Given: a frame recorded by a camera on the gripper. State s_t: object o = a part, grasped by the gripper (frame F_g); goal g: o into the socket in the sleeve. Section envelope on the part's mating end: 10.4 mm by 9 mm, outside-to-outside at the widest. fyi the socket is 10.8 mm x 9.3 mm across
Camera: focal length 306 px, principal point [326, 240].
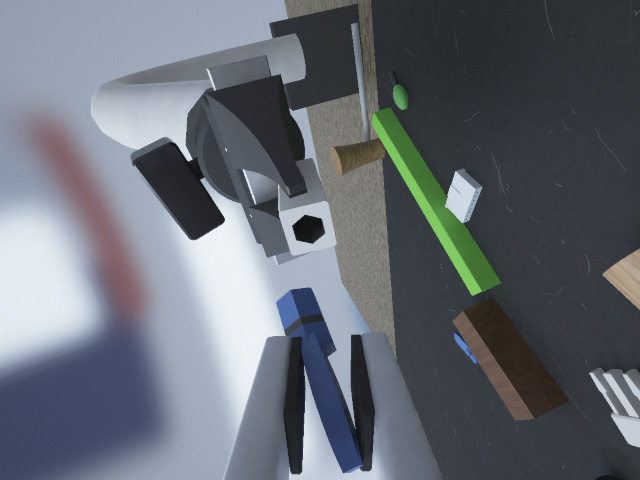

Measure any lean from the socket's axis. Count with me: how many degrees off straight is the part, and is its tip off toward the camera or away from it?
17 degrees, toward the camera.
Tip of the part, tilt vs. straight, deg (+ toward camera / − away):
17°
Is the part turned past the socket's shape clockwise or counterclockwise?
counterclockwise
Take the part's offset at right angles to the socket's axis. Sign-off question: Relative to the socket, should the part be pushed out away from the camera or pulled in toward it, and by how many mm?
In toward the camera, 3 mm
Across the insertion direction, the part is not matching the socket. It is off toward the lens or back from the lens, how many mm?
Back from the lens, 3 mm.
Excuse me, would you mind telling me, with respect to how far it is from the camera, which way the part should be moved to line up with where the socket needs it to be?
Nearer the camera
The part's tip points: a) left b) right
a
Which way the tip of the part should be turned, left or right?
It should be turned to the right.
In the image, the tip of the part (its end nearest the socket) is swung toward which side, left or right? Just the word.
left
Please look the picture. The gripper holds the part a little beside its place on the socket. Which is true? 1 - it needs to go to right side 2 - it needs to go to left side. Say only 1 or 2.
1
